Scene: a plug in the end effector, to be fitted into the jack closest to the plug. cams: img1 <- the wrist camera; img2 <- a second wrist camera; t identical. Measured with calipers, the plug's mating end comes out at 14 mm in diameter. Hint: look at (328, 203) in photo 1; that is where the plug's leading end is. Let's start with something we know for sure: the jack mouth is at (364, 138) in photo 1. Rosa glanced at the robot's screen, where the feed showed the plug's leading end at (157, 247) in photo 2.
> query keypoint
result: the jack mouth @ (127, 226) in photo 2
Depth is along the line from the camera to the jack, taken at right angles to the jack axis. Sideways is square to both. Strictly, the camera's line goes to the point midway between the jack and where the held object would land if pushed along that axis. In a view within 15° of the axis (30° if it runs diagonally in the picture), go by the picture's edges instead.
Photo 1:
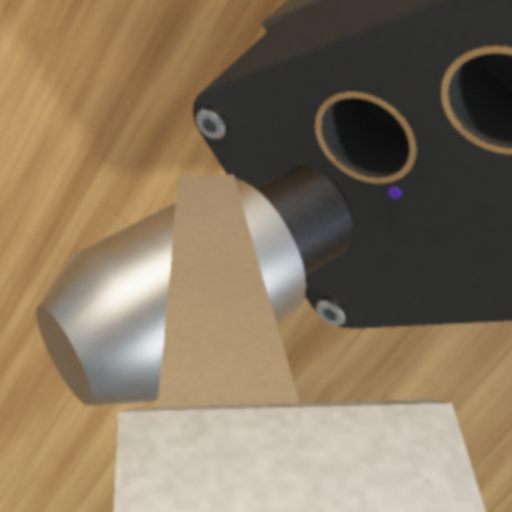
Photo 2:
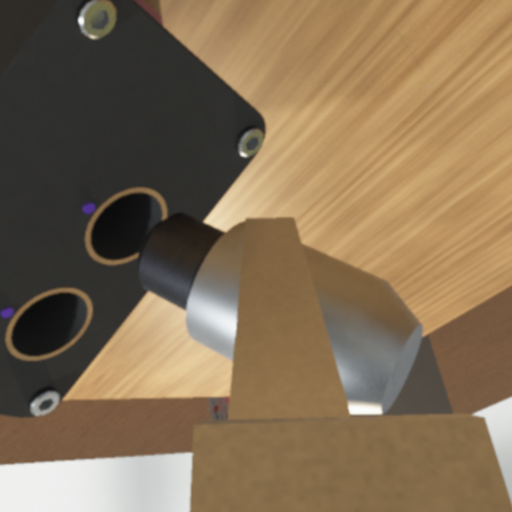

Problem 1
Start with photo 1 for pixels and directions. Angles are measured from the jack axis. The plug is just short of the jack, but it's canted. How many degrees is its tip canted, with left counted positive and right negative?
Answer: -19°

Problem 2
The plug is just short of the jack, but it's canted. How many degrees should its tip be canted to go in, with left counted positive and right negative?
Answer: +19°

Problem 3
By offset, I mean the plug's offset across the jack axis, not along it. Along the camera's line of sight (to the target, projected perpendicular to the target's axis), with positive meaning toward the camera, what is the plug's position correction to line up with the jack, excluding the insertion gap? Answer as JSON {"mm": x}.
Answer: {"mm": 4}

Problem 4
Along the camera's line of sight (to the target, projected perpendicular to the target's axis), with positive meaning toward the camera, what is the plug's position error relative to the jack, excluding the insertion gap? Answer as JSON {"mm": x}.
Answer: {"mm": -4}
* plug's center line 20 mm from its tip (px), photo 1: (219, 265)
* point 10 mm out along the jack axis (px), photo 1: (335, 176)
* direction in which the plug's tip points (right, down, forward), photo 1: [0.80, -0.38, 0.46]
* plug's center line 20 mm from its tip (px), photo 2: (258, 297)
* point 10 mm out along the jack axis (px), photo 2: (155, 258)
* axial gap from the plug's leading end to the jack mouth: 12 mm
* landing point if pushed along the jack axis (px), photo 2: (123, 210)
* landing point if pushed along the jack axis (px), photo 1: (361, 159)

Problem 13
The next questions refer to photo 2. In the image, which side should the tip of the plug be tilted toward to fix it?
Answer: Right

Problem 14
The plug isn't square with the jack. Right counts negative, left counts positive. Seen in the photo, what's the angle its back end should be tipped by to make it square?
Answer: 18°
